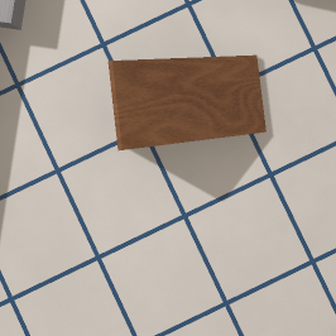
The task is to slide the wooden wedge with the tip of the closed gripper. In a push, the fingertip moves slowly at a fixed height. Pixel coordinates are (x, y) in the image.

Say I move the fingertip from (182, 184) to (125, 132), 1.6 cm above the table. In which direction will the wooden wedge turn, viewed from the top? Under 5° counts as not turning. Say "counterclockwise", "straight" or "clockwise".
clockwise
